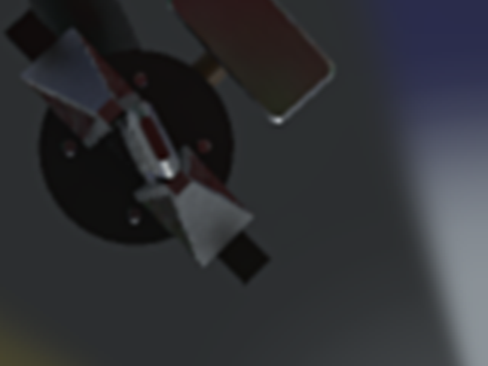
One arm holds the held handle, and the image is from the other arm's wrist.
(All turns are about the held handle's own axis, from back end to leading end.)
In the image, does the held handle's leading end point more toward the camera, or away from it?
Toward

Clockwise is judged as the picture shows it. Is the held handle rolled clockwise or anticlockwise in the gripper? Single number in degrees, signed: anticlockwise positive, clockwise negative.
-17
